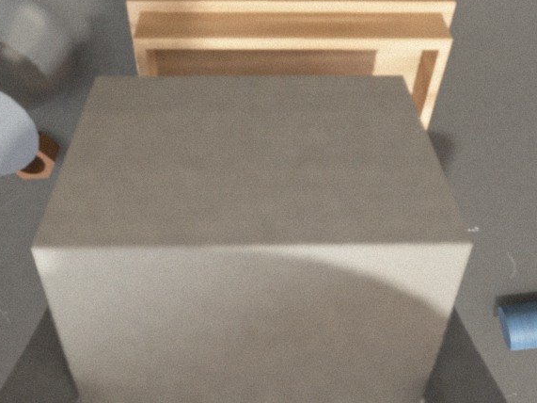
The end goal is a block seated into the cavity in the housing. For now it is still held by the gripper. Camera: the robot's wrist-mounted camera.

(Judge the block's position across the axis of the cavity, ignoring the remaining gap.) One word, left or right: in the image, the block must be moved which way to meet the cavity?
right

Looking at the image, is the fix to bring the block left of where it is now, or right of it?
The fix is to bring it right.

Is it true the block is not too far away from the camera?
Yes

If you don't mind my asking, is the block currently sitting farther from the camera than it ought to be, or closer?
closer

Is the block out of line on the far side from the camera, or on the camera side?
On the camera side, 1.4 mm.

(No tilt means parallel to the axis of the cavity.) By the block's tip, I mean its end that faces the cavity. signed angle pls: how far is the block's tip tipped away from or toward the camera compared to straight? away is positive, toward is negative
+8°

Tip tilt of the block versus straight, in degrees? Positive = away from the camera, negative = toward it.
+8°

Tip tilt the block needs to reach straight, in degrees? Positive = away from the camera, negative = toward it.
-8°
